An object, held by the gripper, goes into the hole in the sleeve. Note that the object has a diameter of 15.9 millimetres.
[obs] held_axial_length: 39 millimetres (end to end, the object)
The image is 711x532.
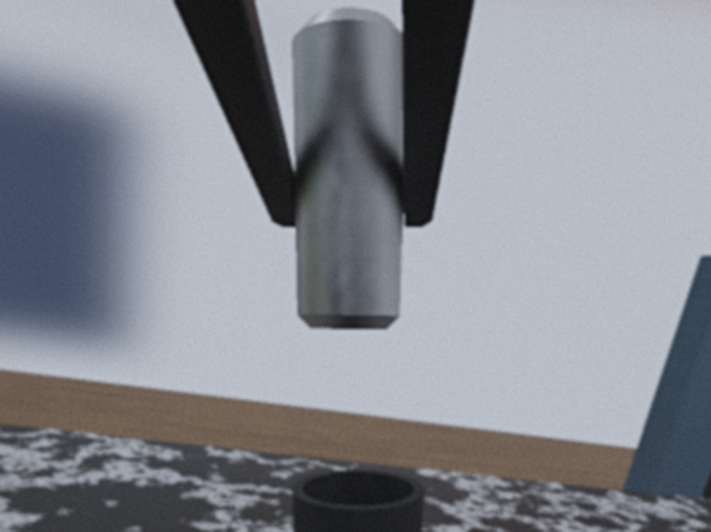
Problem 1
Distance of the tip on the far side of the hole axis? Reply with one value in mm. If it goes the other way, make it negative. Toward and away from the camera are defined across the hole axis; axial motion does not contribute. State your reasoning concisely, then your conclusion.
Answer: Tip at [348, 329], hole at [358, 487]
Gap along the axis ≈ 24.8 mm
Pushed straight in, it lands at [348, 482]
Its miss has a component of 4.7 px away from the camera
Scale that way ≈ 1.76 px/mm
Offset = 4.7 / 1.76 = 2.7 mm
Answer: 2.7

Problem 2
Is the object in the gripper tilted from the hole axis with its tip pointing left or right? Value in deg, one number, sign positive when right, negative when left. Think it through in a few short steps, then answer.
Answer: Tip at [348, 329]
30 mm back along its center line: [349, 103]
If it were straight, that would be at [349, 99]
The difference has a component of 0.4 px right
At about 7.21 px/mm, that's 0.4 / 7.21 = 0.1 mm
Its tail end leans asin(0.1 / 30) = 0° that way
Answer: 0
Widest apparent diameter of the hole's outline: 112 px
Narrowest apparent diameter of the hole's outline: 34 px
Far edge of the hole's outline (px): [358, 472]
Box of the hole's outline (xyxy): [302, 472, 414, 505]
